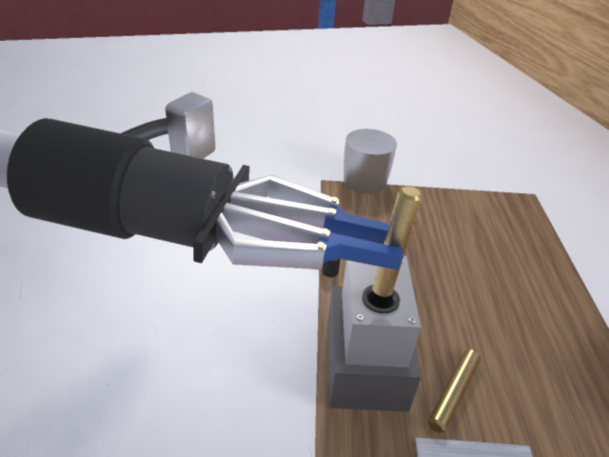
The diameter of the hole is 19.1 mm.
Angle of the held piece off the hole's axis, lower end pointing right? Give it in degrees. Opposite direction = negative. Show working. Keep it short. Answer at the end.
Lower end at [382, 291]
50 mm back along its center line: [398, 236]
If it were straight, that would be at [393, 238]
The difference has a component of 4.0 px right
At about 1.55 px/mm, that's 4.0 / 1.55 = 2.6 mm
Its top leans asin(2.6 / 50) = 3° that way, so its lower end points left
So: -3

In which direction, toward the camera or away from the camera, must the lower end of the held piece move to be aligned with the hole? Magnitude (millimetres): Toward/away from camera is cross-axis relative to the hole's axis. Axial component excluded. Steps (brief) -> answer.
Lower end at [382, 291], hole at [381, 297]
Gap along the axis ≈ 12.0 mm
Pushed straight in, it lands at [379, 302]
Its miss has a component of 5.3 px toward the camera
Scale that way ≈ 0.98 px/mm
Offset = 5.3 / 0.98 = 5.4 mm
So: away, 5.4 mm

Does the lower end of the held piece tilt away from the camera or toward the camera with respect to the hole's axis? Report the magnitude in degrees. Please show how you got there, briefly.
If it were straight, the held piece would be seen about 45° from end-on
It's seen about 49° from end-on
Its top leans 49 - 45 = 4° away from the camera, so its lower end points toward the camera
So: toward, 4 degrees

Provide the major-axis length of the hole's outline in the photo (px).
26 px

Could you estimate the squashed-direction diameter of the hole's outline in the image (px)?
18 px

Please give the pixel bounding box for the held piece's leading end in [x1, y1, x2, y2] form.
[374, 285, 389, 296]

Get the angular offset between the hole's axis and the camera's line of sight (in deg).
44 degrees

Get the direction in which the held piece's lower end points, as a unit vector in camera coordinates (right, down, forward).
[-0.12, 0.80, 0.59]

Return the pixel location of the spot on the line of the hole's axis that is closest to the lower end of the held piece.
[383, 286]
